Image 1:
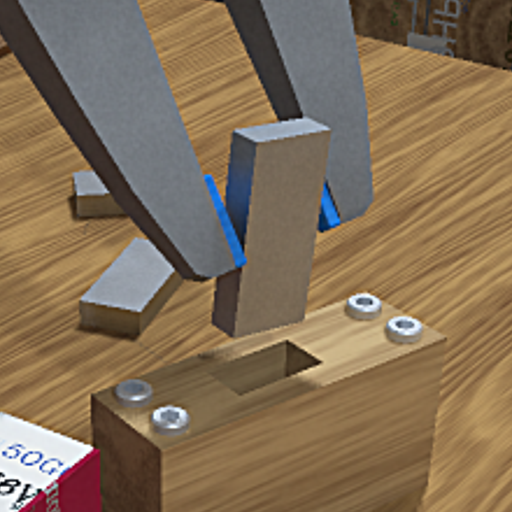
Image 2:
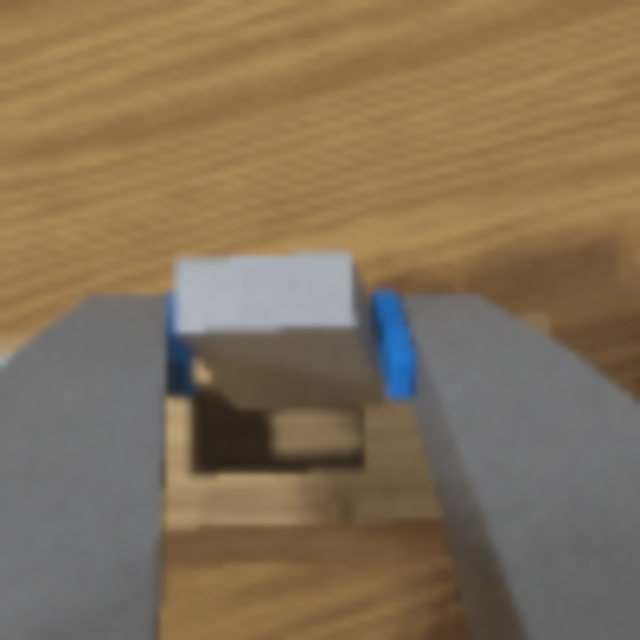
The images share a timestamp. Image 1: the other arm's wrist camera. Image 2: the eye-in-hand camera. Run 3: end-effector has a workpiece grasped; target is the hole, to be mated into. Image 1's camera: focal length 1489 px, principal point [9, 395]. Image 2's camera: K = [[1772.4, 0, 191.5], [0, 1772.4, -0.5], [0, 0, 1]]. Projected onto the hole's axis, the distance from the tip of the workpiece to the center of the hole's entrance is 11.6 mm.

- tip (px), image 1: [257, 322]
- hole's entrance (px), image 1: [264, 366]
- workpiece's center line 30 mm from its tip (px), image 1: [278, 157]
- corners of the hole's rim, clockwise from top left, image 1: [204, 370], [287, 339], [323, 362], [239, 395]
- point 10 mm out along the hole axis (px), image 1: [266, 318]
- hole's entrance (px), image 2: [276, 425]
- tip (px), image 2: [310, 377]
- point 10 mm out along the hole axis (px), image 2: [272, 406]
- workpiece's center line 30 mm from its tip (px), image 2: [271, 305]
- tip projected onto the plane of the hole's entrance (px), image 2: [312, 400]
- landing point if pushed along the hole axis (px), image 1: [254, 379]
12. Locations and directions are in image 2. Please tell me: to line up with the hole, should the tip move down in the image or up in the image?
down
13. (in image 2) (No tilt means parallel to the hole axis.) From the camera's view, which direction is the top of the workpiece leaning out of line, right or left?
Left
